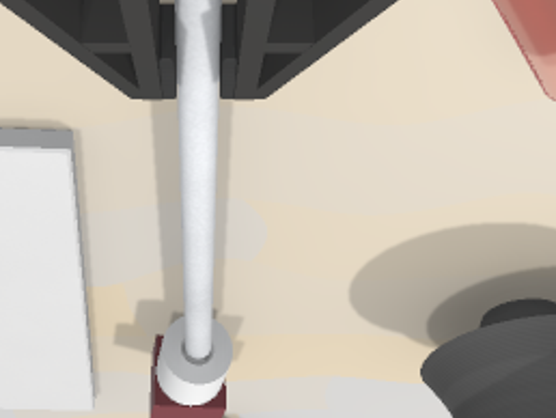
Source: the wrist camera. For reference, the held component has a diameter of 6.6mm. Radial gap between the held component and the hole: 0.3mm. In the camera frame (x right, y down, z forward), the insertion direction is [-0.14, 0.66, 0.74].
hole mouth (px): (197, 348)
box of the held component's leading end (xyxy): [185, 333, 211, 358]
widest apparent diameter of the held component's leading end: 26 px
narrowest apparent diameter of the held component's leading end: 26 px
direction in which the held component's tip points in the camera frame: [0.00, 0.67, 0.74]
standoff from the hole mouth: 1 mm
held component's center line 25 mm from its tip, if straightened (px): (212, 300)
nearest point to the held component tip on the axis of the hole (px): (198, 346)
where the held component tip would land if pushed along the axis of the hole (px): (197, 347)
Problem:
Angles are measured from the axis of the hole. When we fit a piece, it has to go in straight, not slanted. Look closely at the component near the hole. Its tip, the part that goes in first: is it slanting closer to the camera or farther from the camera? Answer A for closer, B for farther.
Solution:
B
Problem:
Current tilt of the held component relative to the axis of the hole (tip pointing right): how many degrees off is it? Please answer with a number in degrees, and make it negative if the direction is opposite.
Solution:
7.3
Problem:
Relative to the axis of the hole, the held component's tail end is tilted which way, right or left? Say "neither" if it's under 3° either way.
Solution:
left
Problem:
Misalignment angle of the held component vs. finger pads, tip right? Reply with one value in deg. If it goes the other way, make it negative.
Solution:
-0.1
